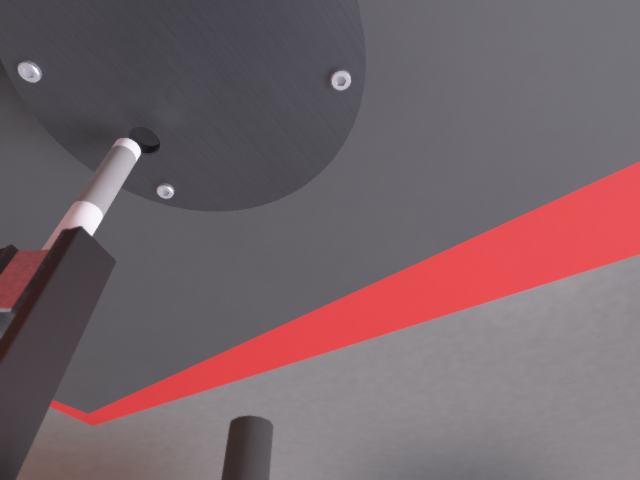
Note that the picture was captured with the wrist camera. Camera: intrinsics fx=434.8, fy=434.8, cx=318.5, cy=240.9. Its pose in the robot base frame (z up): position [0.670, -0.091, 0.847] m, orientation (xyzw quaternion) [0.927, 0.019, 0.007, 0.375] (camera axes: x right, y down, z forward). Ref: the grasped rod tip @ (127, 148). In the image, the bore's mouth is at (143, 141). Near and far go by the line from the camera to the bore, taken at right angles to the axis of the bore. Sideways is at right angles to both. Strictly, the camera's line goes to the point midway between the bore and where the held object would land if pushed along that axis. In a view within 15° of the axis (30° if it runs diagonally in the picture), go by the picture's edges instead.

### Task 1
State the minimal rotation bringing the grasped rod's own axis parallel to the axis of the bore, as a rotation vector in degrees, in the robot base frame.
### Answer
[-1, 2, 0]
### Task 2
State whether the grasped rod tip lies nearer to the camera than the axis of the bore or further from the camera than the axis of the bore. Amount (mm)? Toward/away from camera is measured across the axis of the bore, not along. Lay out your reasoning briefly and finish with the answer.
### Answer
Tip at (127, 148), bore at (143, 141)
Gap along the axis ≈ 9.1 mm
Pushed straight in, it lands at (136, 134)
Its miss has a component of 2.9 px nearer to the camera
Scale that way ≈ 2.32 px/mm
Offset = 2.9 / 2.32 = 1.2 mm
Answer: Nearer, 1.2 mm
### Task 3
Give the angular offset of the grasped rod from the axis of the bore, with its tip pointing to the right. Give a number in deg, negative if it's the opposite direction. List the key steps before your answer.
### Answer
Tip at (127, 148)
30 mm back along its center line: (89, 208)
If it were straight, that would be at (93, 207)
The difference has a component of 2.8 px to the left
At about 4.04 px/mm, that's 2.8 / 4.04 = 0.7 mm
Its rear end leans asin(0.7 / 30) = 1° that way, so its tip points to the right
Answer: 1
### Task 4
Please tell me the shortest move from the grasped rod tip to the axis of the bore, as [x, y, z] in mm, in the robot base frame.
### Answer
[1.7, -2.7, 0.0]
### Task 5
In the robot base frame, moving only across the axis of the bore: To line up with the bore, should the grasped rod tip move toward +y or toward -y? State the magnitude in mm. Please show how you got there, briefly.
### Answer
Move to the right ≈ 3.0 mm, along [0.81, -0.59, 0.00]
Move further from the camera ≈ 1.2 mm, along [-0.59, -0.81, 0.00]
y: 3.0 × -0.59 + 1.2 × -0.81 = -2.7 mm
Answer: -y, 2.7 mm
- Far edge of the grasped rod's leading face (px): (123, 156)
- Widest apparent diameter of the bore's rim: 32 px
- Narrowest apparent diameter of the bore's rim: 23 px
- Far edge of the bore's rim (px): (137, 151)
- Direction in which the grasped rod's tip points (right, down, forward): [0.04, -0.70, 0.71]
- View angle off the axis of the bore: 37°
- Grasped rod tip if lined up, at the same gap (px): (135, 156)
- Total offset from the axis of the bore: 3.2 mm
